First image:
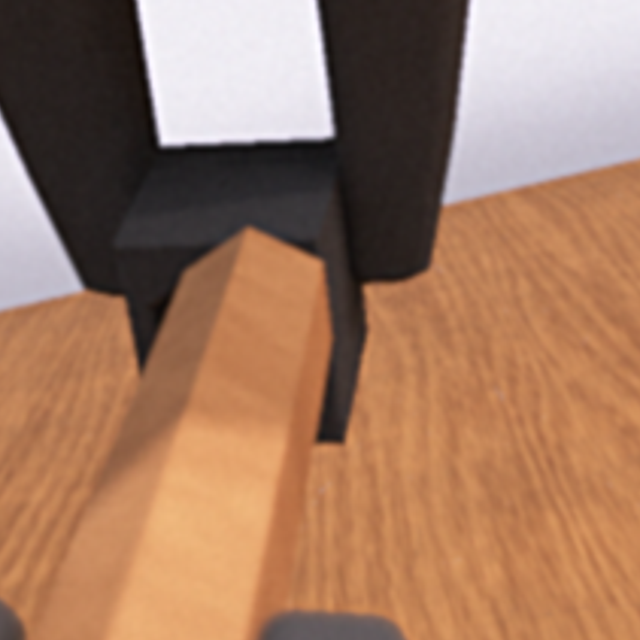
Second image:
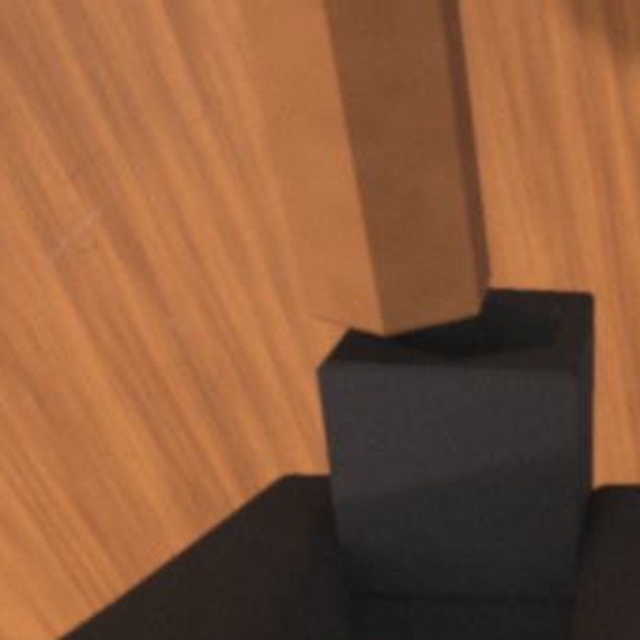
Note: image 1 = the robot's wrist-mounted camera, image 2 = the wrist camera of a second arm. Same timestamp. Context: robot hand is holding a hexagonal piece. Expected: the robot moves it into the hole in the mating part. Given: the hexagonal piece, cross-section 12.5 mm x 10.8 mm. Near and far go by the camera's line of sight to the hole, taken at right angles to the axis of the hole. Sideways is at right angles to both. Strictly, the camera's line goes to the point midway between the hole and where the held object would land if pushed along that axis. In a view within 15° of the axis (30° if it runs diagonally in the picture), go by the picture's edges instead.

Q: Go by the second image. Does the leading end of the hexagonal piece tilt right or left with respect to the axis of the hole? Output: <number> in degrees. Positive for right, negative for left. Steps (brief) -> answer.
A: Leading end at (403, 299)
10 mm back along its center line: (377, 142)
If it were straight, that would be at (390, 139)
The difference has a component of 12.9 px left
At about 17.05 px/mm, that's 12.9 / 17.05 = 0.8 mm
Its tail end leans asin(0.8 / 10) = 5° that way, so its leading end points right
=> +5

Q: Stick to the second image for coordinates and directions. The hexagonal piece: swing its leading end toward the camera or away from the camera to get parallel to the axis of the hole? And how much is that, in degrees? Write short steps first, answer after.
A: Leading end at (403, 299)
10 mm back along its center line: (377, 142)
If it were straight, that would be at (390, 139)
The difference has a component of 2.4 px toward the camera
At about 2.98 px/mm, that's 2.4 / 2.98 = 0.8 mm
Its tail end leans asin(0.8 / 10) = 5° that way, so its leading end points away from the camera
=> toward, 5°

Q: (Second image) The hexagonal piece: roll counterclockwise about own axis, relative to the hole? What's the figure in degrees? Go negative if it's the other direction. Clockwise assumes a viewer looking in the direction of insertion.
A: +1

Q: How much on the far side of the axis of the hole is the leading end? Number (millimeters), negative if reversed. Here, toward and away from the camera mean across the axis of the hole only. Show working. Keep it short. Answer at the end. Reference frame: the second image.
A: The second image: leading end at (403, 299), hole at (469, 323)
The first image: leading end at (259, 304), hole at (232, 348)
Let g be the gap along the axis, d the offset away from the second image's camera, and s the offset to the right in the second image
s ≈ -4.3 mm
In the second image it looks 1.5 mm out along the axis: 0.95 g + 0.31 d + 0.01 s = 1.5
In the first image it looks 0.9 mm across the axis (right is positive): 0.6 d - 0.8 s = 0.9
Solving: g = 3.0 mm, d = -4.2 mm
=> -4.2
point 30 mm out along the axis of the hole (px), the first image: (168, 536)
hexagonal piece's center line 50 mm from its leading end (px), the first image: (177, 592)
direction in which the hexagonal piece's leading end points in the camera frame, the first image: [-0.03, -0.53, 0.85]
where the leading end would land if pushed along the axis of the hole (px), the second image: (407, 344)
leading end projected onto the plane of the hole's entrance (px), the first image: (264, 288)
